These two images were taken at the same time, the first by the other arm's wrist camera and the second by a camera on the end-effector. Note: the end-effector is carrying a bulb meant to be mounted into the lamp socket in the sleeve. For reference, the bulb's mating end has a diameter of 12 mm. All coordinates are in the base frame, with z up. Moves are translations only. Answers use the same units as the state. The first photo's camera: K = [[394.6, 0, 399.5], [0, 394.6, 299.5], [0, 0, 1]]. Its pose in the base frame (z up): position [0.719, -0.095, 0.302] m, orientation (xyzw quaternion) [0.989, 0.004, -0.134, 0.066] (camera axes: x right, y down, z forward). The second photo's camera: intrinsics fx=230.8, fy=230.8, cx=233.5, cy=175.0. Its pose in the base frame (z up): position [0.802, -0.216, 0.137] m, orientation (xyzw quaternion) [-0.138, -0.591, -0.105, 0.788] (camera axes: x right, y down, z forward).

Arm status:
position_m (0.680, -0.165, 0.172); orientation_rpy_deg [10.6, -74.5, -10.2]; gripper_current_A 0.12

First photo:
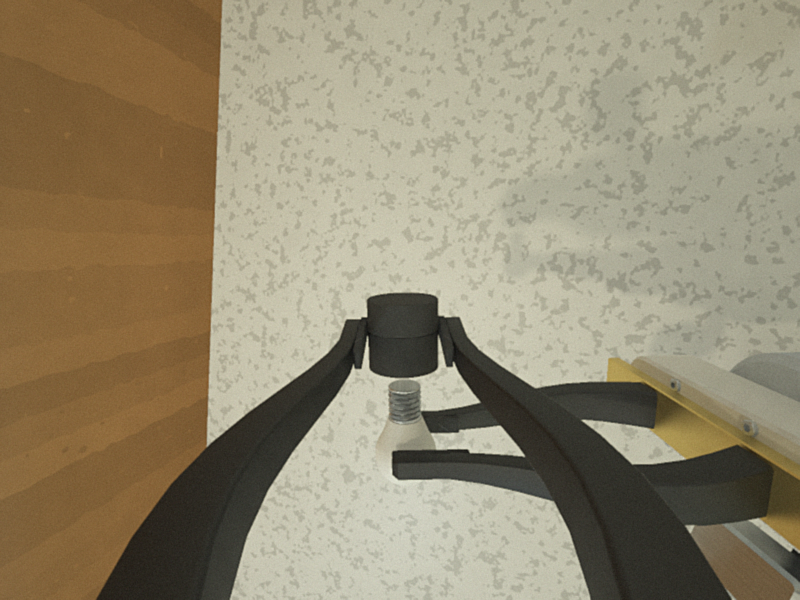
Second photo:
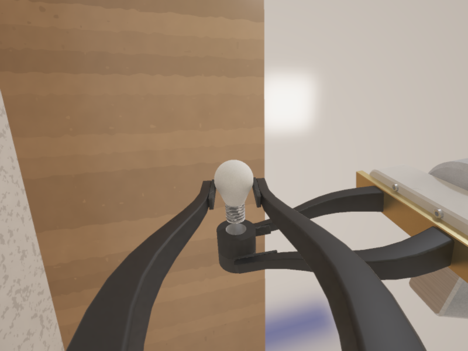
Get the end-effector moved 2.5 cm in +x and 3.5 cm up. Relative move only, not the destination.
(0.025, 0.000, 0.035)
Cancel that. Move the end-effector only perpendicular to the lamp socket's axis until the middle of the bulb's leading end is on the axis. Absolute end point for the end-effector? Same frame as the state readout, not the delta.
(0.680, -0.165, 0.172)
